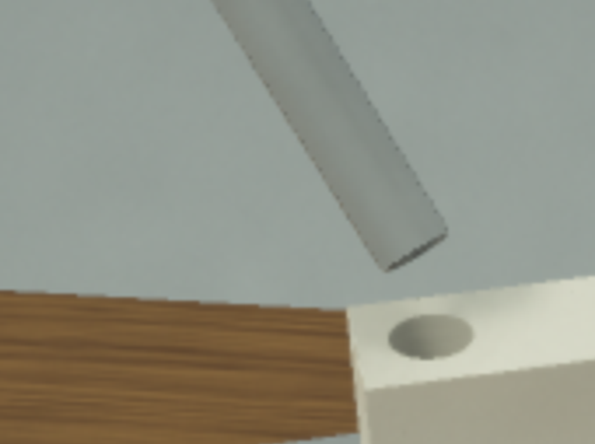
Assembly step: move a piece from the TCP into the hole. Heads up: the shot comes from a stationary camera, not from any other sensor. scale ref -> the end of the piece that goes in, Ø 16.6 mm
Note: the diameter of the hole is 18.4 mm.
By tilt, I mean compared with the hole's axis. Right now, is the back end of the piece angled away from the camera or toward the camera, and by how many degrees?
Away from the camera, 22 degrees

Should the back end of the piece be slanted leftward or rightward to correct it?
It should be slanted rightward.

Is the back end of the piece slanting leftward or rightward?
It slants leftward.

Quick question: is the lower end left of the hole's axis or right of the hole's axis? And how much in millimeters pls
1.6 mm left

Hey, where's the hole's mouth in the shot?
(431, 336)

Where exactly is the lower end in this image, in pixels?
(416, 252)

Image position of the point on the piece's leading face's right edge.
(447, 234)

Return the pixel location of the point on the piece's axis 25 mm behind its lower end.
(352, 148)

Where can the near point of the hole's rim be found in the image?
(433, 359)

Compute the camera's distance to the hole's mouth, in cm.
42.9 cm

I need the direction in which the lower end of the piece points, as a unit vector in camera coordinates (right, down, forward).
[0.50, 0.83, 0.24]

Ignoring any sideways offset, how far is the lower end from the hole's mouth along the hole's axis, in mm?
20.6 mm
